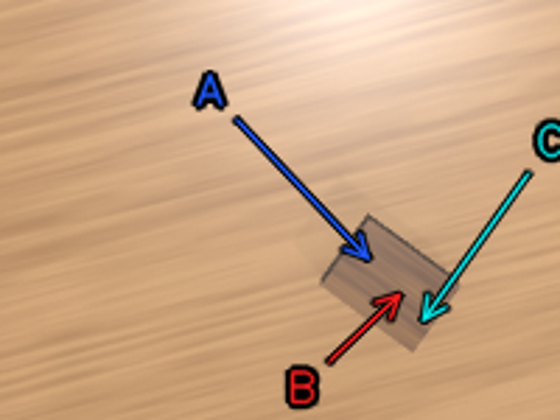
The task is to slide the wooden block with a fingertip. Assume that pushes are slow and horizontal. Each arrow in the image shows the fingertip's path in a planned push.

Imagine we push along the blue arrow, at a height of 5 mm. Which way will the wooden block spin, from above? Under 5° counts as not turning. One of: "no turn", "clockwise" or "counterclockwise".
no turn
